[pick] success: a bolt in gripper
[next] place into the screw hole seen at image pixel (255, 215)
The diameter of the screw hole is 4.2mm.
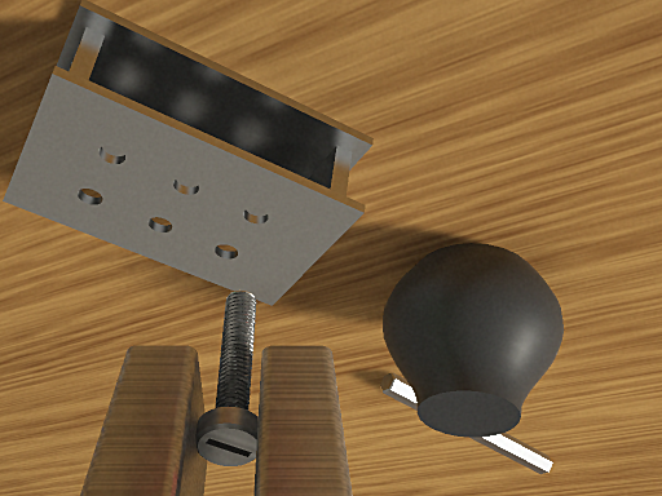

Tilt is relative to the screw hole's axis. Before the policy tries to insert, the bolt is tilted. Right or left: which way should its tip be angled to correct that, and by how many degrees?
Right, 4 degrees
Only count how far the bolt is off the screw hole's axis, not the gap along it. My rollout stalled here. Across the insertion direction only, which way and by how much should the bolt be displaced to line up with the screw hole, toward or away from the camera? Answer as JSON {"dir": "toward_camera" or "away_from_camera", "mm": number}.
{"dir": "away_from_camera", "mm": 19.8}
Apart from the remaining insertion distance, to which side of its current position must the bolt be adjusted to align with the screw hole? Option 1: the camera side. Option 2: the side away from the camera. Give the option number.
2
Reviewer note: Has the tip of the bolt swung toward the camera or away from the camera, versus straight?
The tip has swung 15° away from the camera.
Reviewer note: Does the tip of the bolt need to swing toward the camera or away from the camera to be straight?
The tip needs to swing 15° toward the camera.
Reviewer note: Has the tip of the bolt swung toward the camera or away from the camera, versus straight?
The tip has swung 15° away from the camera.
